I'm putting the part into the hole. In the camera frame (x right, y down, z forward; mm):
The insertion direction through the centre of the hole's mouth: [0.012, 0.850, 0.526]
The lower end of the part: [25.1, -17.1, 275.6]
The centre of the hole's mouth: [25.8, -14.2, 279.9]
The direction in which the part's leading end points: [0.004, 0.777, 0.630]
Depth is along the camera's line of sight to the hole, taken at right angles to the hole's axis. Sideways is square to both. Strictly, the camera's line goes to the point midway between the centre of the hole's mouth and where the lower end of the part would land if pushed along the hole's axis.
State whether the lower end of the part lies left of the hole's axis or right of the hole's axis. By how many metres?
left, 0.0004 m
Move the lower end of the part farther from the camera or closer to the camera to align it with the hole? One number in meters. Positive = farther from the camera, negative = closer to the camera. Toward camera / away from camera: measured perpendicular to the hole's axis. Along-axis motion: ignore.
0.0021
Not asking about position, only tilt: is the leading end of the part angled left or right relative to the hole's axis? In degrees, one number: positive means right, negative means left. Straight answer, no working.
-1
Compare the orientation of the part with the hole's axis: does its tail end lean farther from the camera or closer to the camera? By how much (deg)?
closer, 7°
